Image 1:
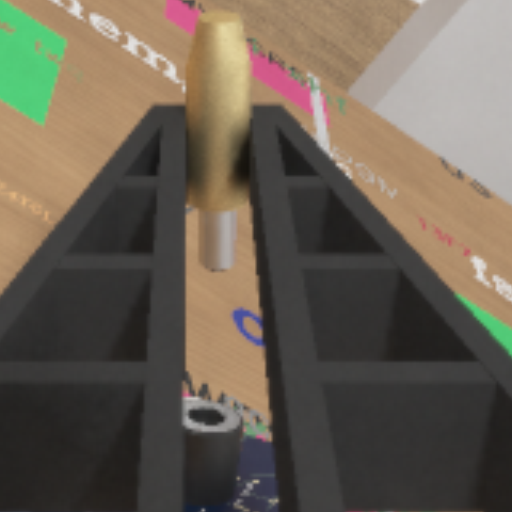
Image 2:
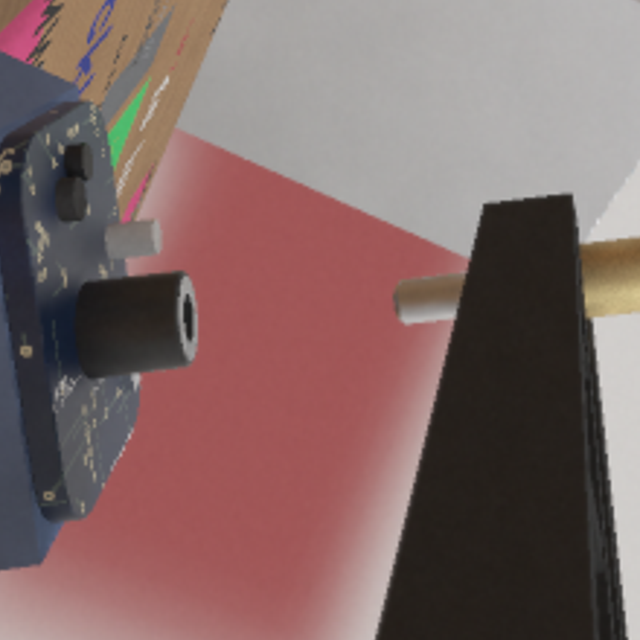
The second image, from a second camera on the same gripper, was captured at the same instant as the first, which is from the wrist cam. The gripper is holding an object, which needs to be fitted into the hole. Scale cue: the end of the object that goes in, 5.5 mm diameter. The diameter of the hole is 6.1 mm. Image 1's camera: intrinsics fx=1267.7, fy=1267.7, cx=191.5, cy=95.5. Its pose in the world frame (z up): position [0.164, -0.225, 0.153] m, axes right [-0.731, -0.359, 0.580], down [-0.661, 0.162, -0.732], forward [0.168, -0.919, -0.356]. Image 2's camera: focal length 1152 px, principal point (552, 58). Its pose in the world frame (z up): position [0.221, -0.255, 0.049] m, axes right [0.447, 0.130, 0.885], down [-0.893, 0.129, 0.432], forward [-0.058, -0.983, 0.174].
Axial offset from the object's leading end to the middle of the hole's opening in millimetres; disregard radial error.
26 mm

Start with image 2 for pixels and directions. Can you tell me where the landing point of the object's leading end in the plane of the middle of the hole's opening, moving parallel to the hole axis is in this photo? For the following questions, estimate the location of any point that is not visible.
(182, 328)

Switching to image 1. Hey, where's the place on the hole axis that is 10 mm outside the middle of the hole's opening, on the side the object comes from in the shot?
(214, 357)

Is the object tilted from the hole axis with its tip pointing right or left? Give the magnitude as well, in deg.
6 deg right

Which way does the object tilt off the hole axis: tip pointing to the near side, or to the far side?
far side

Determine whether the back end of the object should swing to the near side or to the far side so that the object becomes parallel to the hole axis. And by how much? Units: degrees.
8 deg to the far side

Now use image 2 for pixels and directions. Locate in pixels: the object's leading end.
(396, 302)

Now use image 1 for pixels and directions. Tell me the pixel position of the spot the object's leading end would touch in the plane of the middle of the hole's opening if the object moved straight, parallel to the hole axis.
(196, 426)

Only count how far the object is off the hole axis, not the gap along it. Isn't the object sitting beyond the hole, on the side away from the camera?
No

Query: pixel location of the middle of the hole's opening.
(206, 416)

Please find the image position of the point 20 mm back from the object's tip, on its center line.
(218, 141)

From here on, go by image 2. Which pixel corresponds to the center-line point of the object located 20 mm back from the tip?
(555, 284)

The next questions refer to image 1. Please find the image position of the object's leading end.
(217, 265)

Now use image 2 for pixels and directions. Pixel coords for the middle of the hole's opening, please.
(188, 317)

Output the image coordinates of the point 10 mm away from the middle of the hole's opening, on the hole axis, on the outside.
(269, 308)

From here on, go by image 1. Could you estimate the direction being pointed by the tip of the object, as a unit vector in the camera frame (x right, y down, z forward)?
[0.00, 0.94, 0.35]

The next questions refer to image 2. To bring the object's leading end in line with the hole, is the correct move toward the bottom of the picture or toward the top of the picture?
up
